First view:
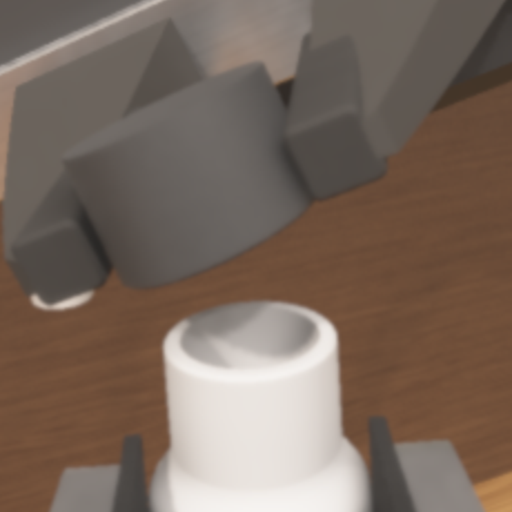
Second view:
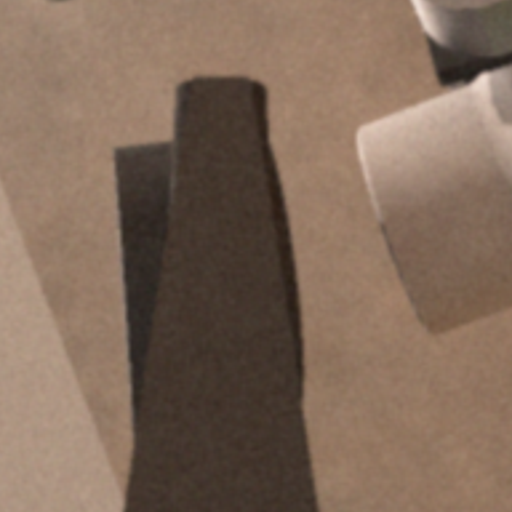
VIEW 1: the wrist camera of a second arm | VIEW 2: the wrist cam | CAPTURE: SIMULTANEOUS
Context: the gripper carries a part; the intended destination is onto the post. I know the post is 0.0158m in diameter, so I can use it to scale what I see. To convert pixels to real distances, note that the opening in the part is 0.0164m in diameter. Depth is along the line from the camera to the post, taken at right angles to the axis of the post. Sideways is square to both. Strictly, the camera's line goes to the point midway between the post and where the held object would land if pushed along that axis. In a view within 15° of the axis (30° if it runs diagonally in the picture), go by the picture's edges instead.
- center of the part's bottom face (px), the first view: [222, 233]
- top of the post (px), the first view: [249, 336]
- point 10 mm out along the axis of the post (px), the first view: [243, 231]
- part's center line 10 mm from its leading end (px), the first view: [175, 135]
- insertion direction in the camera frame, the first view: [0.06, 0.99, 0.14]
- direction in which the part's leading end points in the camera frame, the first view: [0.43, 0.90, 0.05]
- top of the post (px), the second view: [393, 228]
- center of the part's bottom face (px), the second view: [278, 264]
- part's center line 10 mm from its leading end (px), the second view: [156, 281]
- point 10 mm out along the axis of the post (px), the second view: [280, 270]
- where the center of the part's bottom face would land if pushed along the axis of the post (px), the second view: [387, 222]
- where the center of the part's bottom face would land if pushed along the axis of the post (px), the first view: [229, 332]
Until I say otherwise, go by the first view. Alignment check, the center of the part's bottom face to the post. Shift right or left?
right
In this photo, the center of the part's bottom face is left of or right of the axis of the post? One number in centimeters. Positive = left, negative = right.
0.2
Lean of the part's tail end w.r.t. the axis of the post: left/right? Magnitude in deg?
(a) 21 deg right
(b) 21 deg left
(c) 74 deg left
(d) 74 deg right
b
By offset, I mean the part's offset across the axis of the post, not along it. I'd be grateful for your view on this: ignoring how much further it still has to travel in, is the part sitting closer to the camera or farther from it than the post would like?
farther
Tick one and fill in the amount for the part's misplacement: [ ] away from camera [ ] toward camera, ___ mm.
Away from camera, 1 mm
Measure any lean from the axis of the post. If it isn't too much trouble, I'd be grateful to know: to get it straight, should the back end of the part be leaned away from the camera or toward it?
Toward
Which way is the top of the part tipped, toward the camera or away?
away
